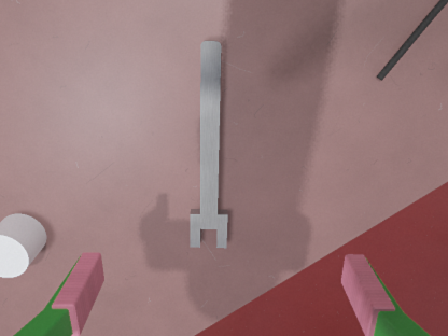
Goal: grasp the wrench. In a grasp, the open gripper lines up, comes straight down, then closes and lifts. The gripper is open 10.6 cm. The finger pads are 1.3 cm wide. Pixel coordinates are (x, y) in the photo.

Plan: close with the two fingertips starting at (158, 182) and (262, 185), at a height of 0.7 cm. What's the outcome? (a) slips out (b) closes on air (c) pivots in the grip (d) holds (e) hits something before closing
d
